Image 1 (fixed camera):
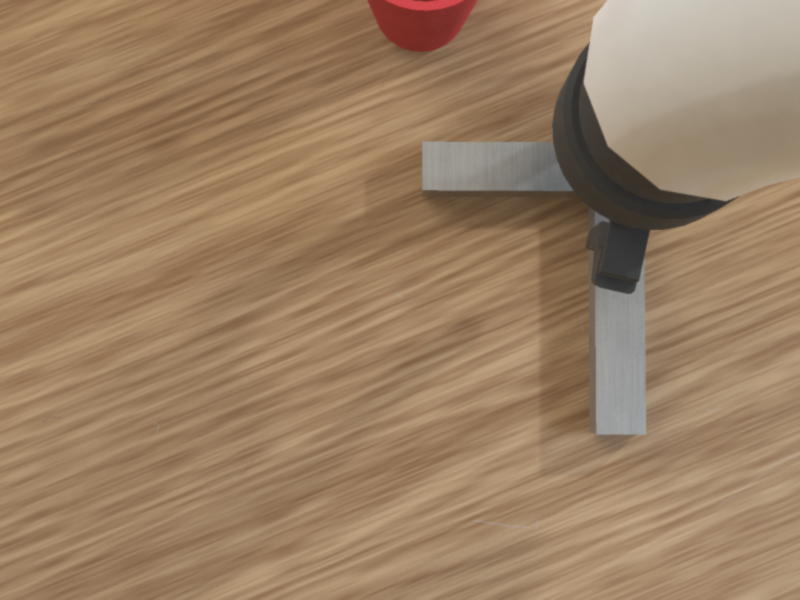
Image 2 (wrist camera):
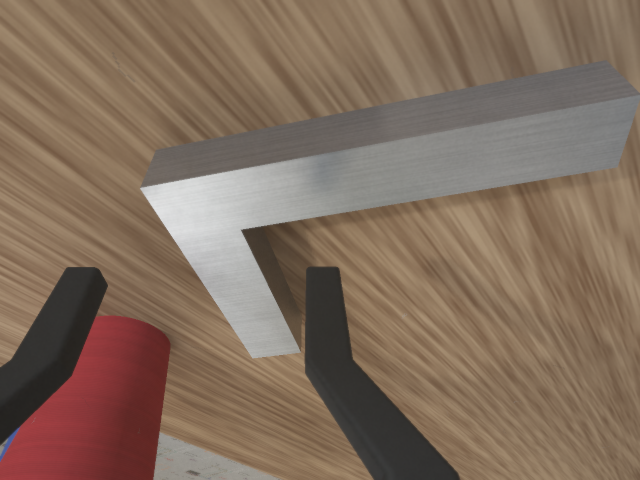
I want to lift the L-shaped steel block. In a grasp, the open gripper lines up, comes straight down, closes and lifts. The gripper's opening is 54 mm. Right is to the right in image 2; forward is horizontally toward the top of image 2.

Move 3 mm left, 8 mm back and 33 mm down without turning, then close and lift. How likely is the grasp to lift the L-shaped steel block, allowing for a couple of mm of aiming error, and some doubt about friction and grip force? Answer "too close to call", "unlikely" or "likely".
too close to call

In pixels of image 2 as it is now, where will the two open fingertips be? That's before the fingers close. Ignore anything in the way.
[135, 215] and [298, 215]

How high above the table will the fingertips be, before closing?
7 mm

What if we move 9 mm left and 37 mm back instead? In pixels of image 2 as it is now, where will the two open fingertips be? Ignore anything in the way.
[114, 348] and [280, 347]

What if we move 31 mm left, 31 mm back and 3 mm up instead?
[37, 347] and [211, 347]
